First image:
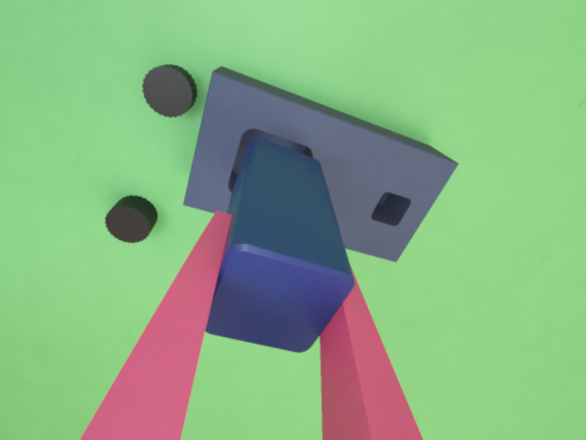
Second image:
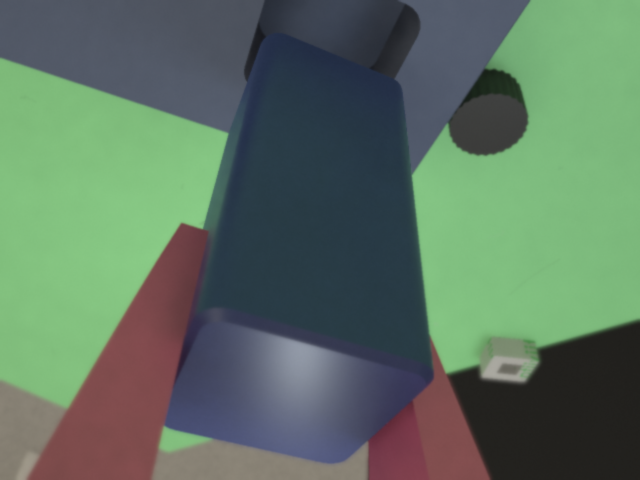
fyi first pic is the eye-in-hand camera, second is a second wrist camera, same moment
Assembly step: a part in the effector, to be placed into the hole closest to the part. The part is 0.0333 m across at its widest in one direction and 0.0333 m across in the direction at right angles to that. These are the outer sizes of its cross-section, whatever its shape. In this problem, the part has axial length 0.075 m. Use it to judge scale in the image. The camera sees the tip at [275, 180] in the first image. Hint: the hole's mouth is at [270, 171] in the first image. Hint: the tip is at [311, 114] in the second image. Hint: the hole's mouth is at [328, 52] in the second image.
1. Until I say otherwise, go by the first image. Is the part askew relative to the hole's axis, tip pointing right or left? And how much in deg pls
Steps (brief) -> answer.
Tip at [275, 180]
50 mm back along its center line: [274, 248]
If it were straight, that would be at [280, 240]
The difference has a component of 5.7 px left
At about 3.12 px/mm, that's 5.7 / 3.12 = 1.8 mm
Its rear end leans asin(1.8 / 50) = 2° that way, so its tip points right
Answer: 2 degrees right
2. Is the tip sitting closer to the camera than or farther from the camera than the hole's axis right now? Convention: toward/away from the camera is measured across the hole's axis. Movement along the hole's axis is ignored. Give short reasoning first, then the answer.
The first image: tip at [275, 180], hole at [270, 171]
The second image: tip at [311, 114], hole at [328, 52]
Let g be the gap along the axis, d the offset away from the first image's camera, and s the offset to the right in the first image
s ≈ 2.4 mm
In the first image it looks 4.0 mm out along the axis: 0.36 g + 0.93 d - 0.02 s = 4.0
In the second image it looks 14.4 mm out along the axis: 0.51 g - 0.85 d + 0.11 s = 14.4
Solving: g = 21.3 mm, d = -3.9 mm
Answer: Closer
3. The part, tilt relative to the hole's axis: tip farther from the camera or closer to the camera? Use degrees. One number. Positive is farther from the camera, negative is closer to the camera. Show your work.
If it were straight, the part would be seen about 22° from end-on
It's seen about 26° from end-on
Its rear end leans 26 - 22 = 4° farther from the camera, so its tip points closer to the camera
Answer: -4
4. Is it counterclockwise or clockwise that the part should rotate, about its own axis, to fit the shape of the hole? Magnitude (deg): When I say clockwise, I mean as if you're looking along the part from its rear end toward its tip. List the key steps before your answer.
Across its tip, its midline runs from [242, 168] to [306, 191]
Matched to the hole, that would run from [242, 170] to [306, 190]
So it's rolled about 2° clockwise
Answer: 2 degrees counterclockwise
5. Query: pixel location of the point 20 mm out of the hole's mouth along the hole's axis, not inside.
[270, 187]
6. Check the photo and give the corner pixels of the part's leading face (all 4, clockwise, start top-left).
[254, 137], [320, 162], [293, 217], [232, 197]
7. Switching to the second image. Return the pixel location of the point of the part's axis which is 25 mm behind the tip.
[305, 182]
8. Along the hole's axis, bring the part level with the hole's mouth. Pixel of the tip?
[319, 65]
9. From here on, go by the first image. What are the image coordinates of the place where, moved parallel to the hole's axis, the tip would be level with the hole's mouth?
[274, 164]
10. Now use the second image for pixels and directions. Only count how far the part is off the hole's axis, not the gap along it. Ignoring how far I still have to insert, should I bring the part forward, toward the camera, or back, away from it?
I should bring it forward.
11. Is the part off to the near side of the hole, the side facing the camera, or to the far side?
far
